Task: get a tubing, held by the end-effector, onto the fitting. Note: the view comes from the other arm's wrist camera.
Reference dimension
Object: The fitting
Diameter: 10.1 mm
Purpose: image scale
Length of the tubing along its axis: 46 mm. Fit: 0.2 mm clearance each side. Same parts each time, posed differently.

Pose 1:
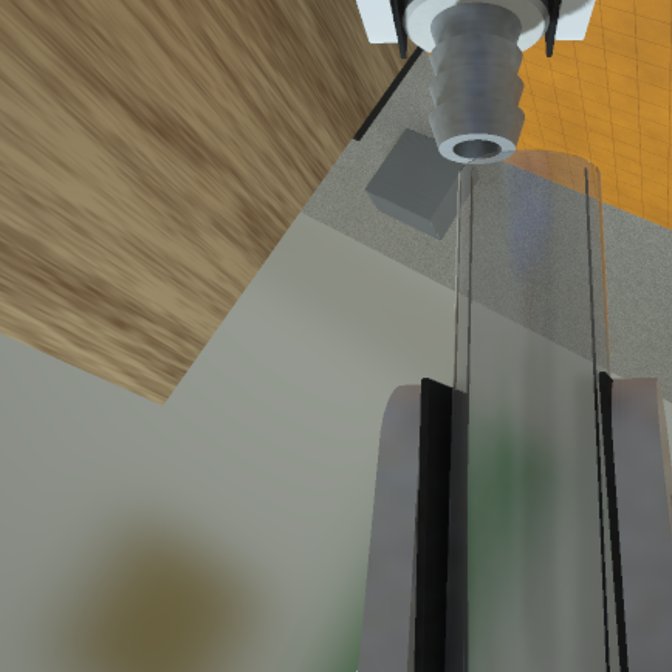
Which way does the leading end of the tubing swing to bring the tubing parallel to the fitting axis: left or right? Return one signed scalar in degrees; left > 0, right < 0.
+2
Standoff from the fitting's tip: 5.5 mm

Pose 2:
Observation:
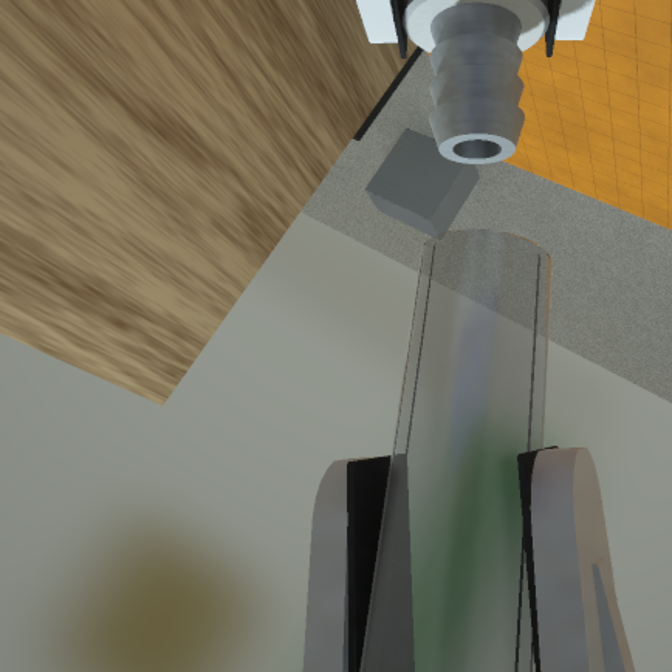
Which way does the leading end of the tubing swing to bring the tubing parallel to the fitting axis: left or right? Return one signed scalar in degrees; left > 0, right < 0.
+6
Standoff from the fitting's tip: 10.7 mm

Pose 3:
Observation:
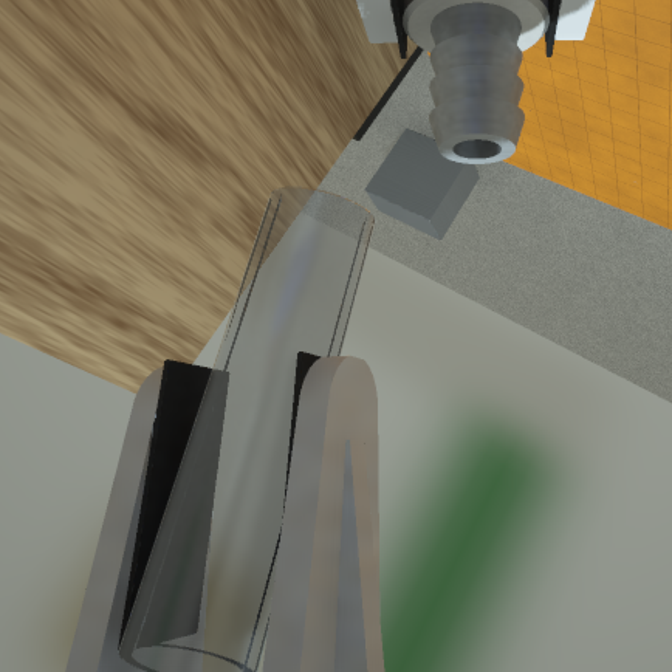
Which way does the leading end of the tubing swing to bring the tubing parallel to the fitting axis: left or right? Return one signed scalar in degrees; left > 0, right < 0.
+11
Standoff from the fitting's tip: 1.4 mm

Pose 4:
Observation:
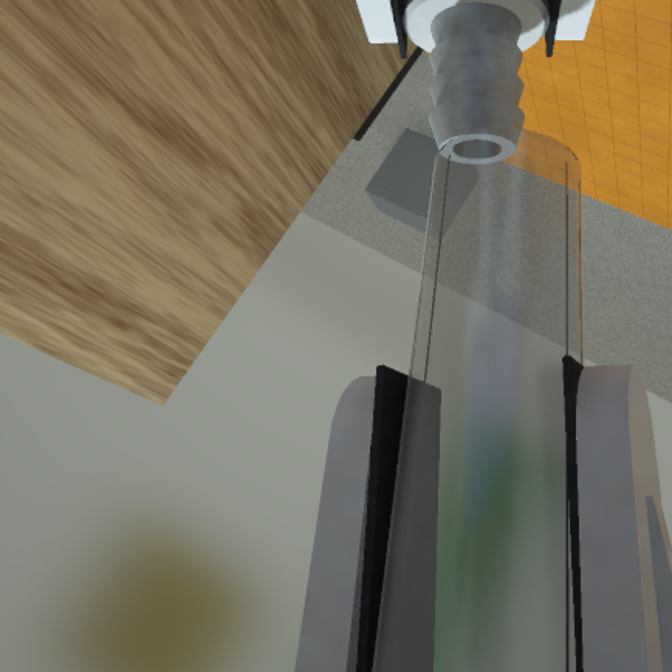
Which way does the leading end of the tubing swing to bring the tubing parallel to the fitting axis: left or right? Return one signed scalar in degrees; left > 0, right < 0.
+4
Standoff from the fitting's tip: 6.0 mm

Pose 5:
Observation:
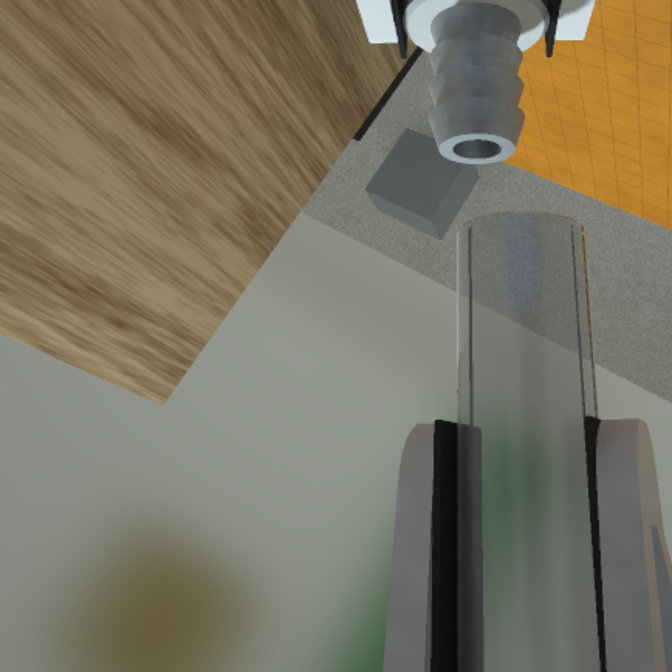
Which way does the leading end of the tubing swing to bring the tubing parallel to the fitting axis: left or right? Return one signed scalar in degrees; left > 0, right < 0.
0
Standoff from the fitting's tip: 7.8 mm

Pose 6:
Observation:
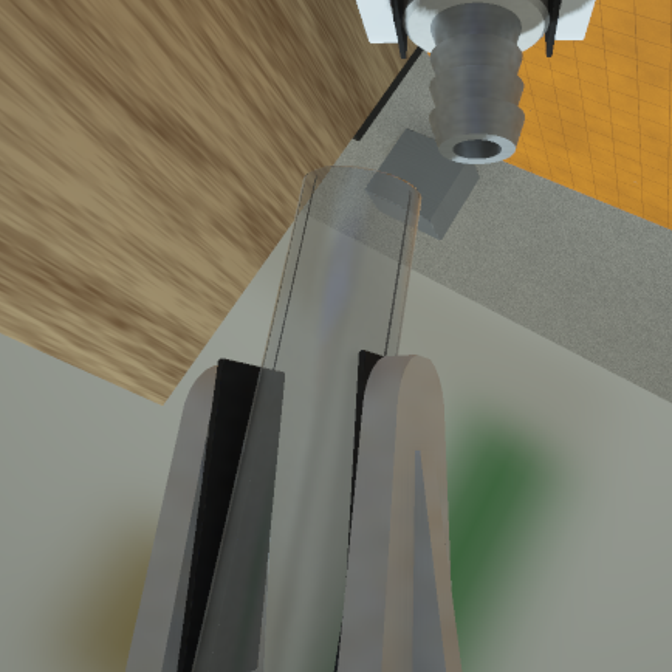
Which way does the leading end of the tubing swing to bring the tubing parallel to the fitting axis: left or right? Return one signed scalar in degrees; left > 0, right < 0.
+7
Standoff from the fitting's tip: 2.4 mm

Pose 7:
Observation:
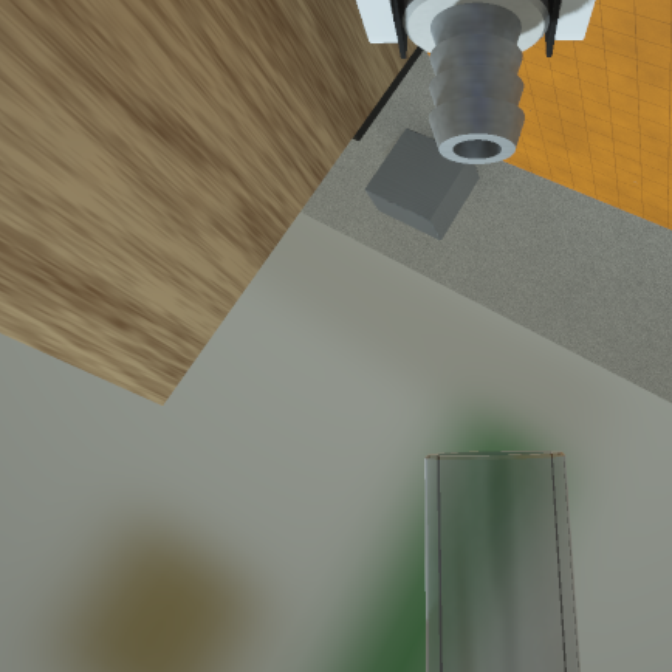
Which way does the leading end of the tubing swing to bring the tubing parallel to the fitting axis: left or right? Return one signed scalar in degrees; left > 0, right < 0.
-1
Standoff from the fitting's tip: 28.3 mm

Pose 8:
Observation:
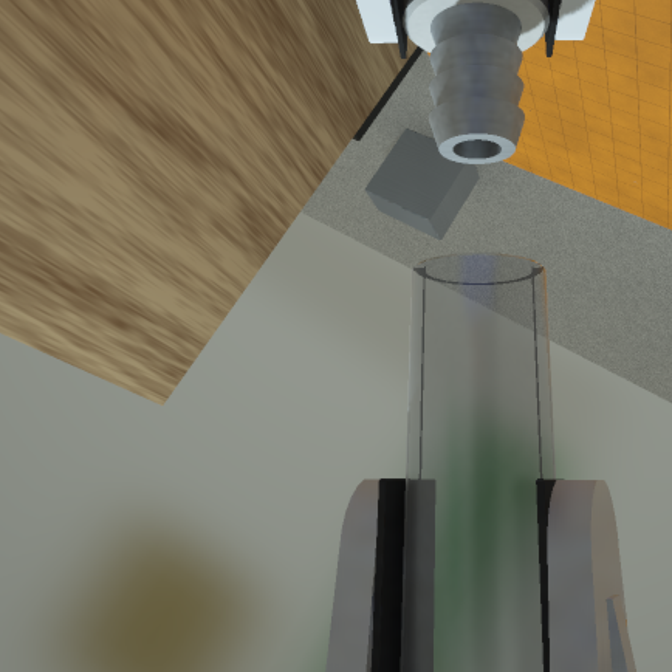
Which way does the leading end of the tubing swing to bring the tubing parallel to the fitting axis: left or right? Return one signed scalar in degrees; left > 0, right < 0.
0
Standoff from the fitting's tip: 12.5 mm
